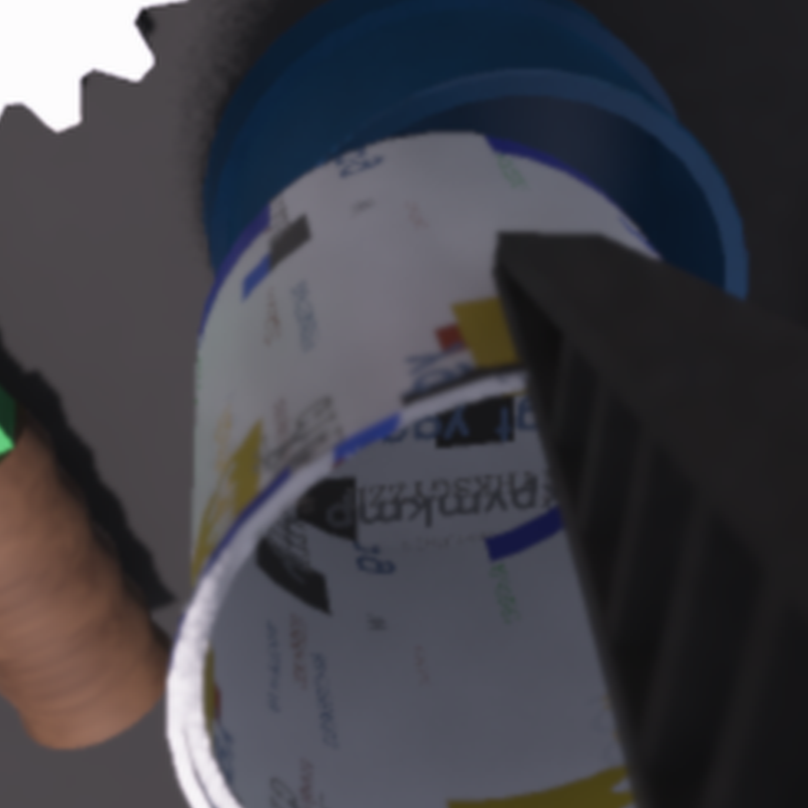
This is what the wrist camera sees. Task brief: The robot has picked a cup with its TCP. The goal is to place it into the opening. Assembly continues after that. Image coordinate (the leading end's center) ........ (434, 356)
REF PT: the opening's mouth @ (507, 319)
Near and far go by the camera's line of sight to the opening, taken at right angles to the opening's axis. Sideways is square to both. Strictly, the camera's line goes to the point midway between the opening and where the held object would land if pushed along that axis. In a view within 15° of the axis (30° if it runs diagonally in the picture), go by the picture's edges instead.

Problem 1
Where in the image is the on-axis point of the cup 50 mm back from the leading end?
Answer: (532, 654)

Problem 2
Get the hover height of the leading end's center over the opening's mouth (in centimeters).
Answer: 0.74 cm

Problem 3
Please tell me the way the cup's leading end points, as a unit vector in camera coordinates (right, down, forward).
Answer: [-0.01, -0.50, 0.86]

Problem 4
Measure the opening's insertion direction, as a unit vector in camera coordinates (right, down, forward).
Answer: [-0.05, -0.50, 0.86]

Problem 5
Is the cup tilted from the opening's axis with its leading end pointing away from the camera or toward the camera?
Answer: Away

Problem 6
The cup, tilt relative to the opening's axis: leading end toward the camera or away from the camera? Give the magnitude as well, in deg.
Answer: Away, 2 degrees

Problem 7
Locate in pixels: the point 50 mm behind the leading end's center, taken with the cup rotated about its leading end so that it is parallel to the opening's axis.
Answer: (560, 654)

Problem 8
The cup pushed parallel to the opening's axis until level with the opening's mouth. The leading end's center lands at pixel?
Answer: (419, 324)

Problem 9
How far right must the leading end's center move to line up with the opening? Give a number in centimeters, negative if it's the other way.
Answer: +0.90

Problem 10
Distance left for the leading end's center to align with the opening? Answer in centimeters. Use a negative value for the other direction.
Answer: -0.90

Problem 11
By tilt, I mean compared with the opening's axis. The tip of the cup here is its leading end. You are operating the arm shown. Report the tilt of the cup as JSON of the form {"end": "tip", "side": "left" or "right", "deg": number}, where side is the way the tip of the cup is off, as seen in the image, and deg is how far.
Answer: {"end": "tip", "side": "right", "deg": 2}

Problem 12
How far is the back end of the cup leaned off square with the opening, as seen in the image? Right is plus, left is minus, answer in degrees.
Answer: -2°
